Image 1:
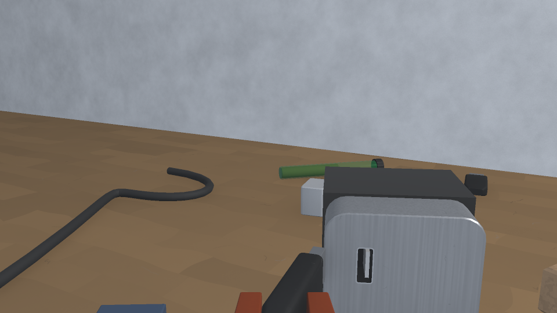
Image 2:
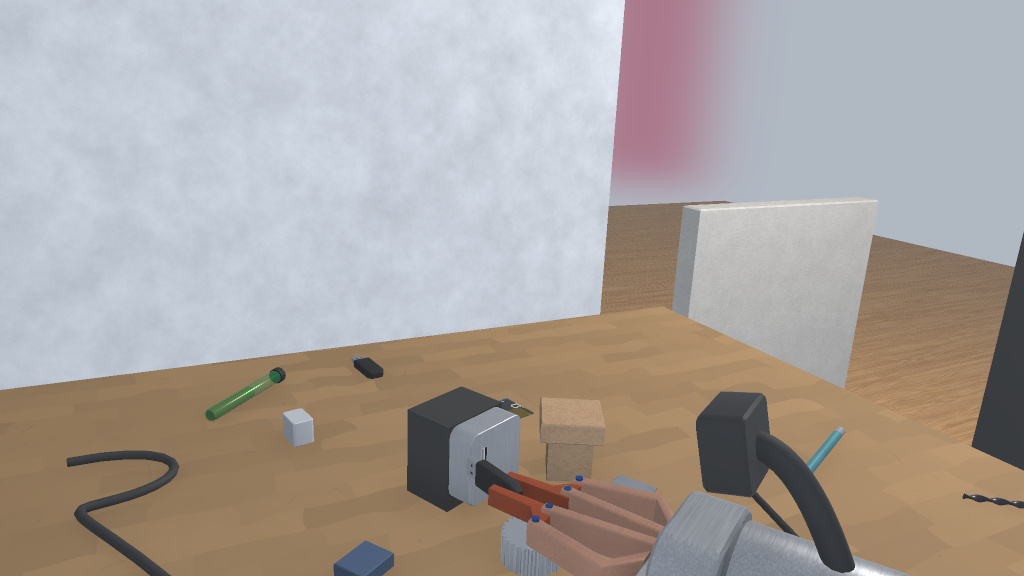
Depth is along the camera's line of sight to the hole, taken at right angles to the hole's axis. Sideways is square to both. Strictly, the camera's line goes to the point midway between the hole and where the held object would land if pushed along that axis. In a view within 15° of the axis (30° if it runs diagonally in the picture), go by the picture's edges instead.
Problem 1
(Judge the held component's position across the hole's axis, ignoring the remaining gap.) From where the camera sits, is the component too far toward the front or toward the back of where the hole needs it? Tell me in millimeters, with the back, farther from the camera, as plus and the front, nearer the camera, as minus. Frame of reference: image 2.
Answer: -12.7 mm
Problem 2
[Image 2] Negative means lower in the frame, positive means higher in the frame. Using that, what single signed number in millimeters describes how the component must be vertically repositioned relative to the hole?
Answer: +9.0 mm
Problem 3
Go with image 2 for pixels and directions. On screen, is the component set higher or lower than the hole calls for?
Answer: lower
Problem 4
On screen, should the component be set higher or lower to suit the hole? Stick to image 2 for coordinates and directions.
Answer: higher
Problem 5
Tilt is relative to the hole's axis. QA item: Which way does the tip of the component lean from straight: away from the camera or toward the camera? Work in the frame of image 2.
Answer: The tip leans 10° away from the camera.
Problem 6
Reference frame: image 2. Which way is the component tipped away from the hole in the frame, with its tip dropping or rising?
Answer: rising
